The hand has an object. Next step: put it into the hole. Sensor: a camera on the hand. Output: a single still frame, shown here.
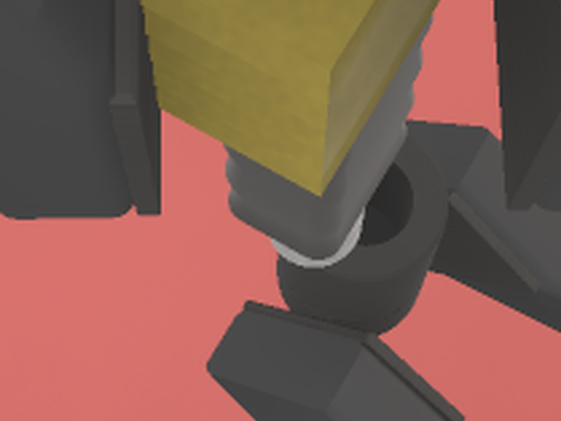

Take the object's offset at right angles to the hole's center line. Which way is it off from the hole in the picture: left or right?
Left
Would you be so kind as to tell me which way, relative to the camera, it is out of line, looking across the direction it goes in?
Toward the camera
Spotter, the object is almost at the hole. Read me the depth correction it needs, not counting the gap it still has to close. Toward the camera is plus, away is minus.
-7.2 mm
